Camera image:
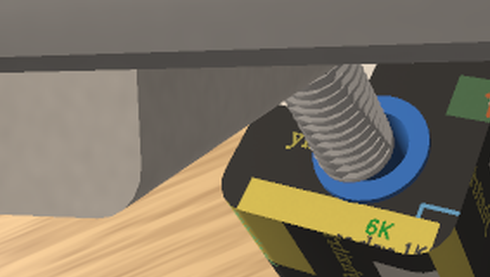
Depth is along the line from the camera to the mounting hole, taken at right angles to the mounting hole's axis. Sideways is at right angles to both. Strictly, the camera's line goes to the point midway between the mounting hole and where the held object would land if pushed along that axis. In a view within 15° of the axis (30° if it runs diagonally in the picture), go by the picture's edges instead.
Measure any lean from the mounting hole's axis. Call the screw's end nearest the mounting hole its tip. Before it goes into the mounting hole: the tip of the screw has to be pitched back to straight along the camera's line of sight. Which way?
Away from the lens

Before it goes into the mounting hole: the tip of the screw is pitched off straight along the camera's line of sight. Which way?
Toward the lens

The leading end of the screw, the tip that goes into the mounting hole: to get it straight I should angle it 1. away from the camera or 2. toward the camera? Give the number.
1

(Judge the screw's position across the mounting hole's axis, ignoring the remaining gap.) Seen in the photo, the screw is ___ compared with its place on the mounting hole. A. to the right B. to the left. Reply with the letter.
B

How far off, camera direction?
6.5 mm too close to the camera.

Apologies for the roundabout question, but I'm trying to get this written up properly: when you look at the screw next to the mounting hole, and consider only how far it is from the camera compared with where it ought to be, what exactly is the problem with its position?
It's too close to the camera

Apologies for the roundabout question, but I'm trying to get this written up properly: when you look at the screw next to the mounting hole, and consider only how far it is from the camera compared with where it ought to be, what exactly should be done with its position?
Move it farther from the camera
